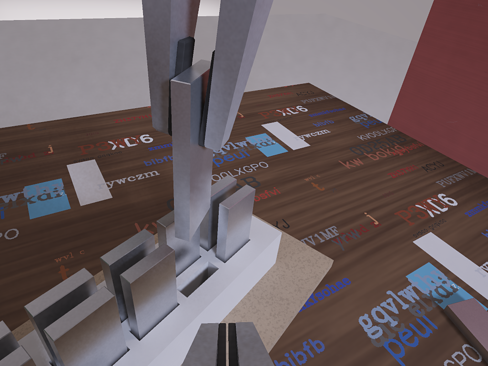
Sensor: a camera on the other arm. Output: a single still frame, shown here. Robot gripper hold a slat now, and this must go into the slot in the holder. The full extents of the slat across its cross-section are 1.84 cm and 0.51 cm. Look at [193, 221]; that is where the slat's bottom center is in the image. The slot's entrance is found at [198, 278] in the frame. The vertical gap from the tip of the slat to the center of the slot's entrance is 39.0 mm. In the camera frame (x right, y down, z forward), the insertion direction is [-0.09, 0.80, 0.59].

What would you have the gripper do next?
Twist the slat 21 degrees clockwise, as seen from its top. Shift the slat 1.9 mm right and 6.0 mm away from the camera. Then push it straight in.

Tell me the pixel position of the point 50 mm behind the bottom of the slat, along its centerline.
[196, 81]

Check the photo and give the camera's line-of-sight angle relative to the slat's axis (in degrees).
46 degrees

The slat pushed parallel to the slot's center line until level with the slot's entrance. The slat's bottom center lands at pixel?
[193, 290]

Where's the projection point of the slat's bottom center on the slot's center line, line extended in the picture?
[199, 210]
